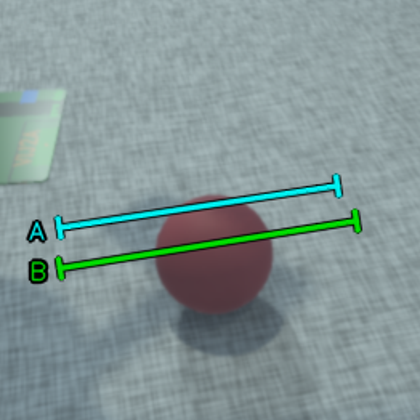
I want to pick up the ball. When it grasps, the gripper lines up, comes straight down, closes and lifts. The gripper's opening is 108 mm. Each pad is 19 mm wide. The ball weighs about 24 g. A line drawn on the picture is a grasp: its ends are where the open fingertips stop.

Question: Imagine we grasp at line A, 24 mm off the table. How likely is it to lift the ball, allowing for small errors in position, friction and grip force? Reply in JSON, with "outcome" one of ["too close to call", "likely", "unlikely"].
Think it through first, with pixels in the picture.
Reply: Open fingertips: [59, 227] and [337, 185]
Way in: clear.
The fingers overlap it by 11 mm from their tips.
They only catch its edge, so the first finger pushes it aside.
Answer: {"outcome": "unlikely"}
